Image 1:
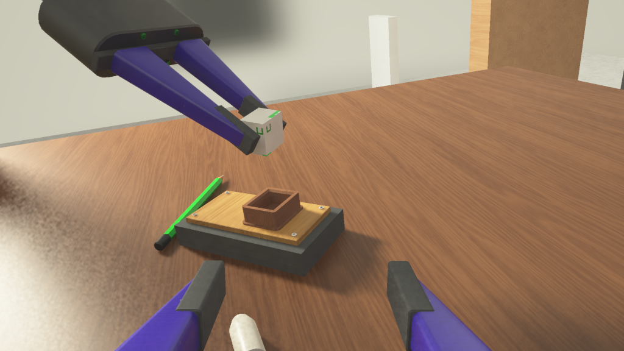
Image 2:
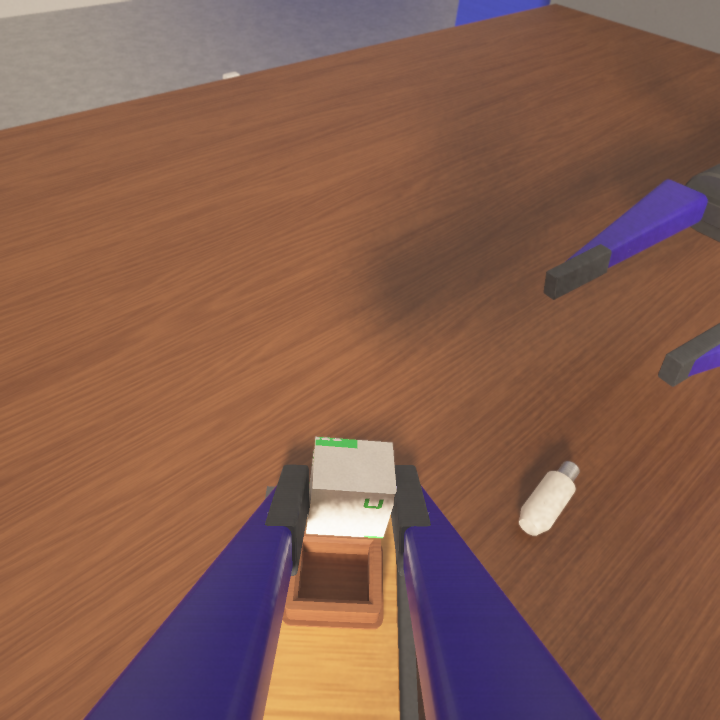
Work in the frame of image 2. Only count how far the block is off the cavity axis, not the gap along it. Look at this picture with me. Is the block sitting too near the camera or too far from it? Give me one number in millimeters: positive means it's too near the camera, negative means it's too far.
-3.8 mm
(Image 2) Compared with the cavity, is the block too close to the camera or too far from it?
Too far
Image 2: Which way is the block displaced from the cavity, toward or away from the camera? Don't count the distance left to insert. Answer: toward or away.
away
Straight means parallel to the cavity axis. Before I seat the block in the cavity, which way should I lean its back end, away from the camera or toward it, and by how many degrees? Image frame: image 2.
Toward the camera, by 7 degrees.
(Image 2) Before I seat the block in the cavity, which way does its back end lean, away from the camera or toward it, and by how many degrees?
Away from the camera, by 7 degrees.
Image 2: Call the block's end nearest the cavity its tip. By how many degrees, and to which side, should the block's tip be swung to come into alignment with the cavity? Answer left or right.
4 degrees, right
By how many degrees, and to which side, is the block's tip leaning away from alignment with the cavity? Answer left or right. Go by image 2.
4 degrees, left
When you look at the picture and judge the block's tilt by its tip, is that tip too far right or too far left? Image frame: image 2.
The tip is too far left.
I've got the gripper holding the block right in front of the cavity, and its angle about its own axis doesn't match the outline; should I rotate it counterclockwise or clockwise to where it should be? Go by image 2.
Rotate it 2° clockwise.
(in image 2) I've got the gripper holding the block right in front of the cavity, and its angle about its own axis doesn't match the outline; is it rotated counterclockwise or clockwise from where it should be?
It's rotated 2° counterclockwise from where it should be.
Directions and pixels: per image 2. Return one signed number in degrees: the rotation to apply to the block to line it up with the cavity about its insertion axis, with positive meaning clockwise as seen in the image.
2
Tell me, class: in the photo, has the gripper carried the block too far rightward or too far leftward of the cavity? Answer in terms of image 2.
It has carried it too far rightward.
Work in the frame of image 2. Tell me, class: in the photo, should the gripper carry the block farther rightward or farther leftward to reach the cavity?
It should carry it farther leftward.
